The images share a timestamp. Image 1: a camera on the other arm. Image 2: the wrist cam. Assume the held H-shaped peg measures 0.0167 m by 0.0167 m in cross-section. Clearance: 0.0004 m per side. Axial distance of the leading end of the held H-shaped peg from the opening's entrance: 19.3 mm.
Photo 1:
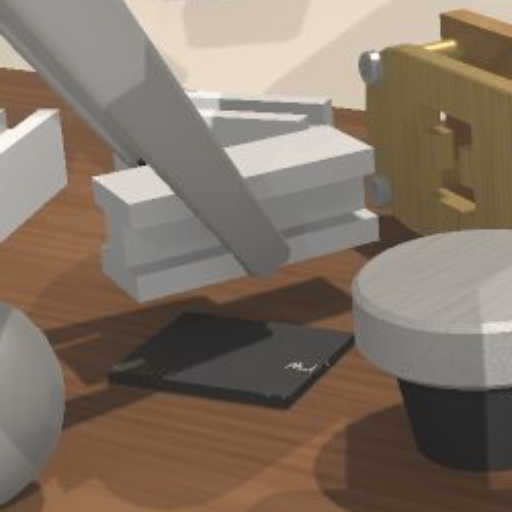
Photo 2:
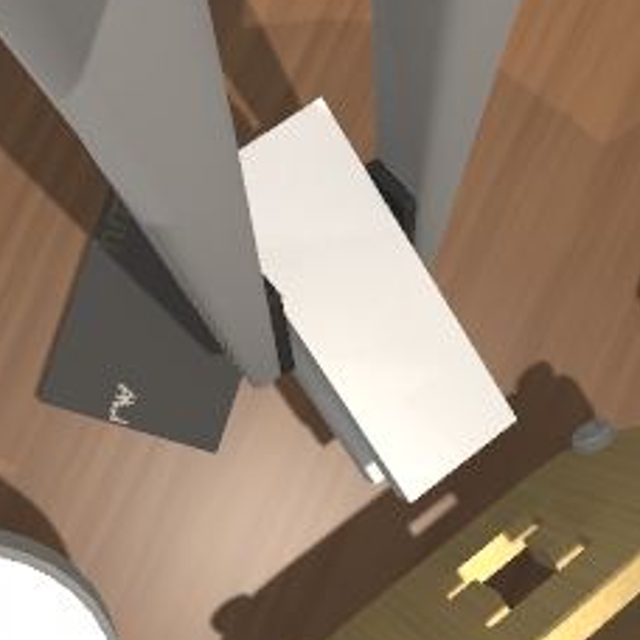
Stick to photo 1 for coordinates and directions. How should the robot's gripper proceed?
It's lined up and straight, so push it straight in.
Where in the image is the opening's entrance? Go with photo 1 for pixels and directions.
(447, 159)
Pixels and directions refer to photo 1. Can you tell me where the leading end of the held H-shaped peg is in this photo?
(353, 181)
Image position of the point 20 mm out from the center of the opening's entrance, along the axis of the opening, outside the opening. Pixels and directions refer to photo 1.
(349, 183)
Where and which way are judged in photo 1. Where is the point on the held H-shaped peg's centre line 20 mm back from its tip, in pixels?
(248, 206)
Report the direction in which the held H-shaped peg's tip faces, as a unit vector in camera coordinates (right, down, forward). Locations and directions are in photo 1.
[0.86, -0.18, 0.48]
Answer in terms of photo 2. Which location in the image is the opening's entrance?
(510, 565)
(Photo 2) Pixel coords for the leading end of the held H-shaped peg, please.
(437, 450)
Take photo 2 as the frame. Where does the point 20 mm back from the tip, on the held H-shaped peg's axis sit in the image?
(353, 320)
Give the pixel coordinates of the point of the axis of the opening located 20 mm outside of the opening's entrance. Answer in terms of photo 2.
(433, 446)
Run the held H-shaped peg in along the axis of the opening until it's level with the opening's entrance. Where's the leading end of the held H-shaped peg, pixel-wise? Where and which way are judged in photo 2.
(511, 565)
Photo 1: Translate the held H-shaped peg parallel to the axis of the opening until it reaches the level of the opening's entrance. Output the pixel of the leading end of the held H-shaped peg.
(447, 158)
